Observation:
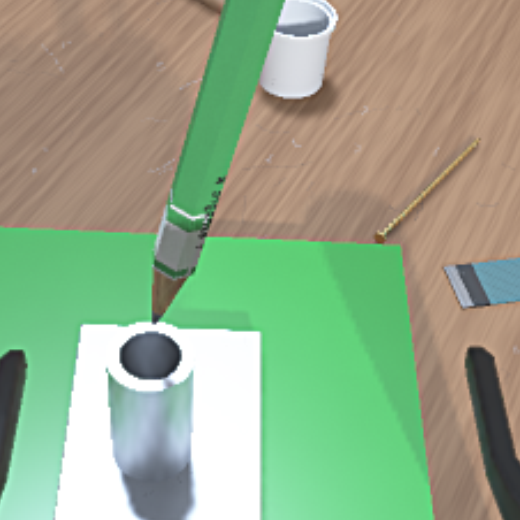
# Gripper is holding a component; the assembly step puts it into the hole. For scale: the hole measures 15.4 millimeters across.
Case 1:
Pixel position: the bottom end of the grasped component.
x=154, y=324
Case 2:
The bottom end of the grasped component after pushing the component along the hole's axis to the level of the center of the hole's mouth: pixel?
x=154, y=356
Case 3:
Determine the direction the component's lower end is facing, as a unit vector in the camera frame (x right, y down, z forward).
[-0.26, 0.65, 0.71]
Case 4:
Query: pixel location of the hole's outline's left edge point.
x=118, y=356
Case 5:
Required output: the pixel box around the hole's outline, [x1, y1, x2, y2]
[118, 331, 182, 380]
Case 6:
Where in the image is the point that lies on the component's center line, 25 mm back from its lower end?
x=177, y=248
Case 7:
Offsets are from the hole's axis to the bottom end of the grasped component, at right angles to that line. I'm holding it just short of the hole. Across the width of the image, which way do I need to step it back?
To the left.
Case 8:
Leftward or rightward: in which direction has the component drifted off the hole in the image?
Rightward
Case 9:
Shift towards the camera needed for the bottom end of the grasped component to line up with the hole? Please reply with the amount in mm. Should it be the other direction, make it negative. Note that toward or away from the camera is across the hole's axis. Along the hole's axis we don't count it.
-0.2
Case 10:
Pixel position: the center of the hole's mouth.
x=150, y=355
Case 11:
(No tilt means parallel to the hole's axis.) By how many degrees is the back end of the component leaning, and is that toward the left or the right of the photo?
12°, toward the right.
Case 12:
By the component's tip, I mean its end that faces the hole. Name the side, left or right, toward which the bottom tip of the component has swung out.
left
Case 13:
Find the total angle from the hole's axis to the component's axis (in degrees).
12
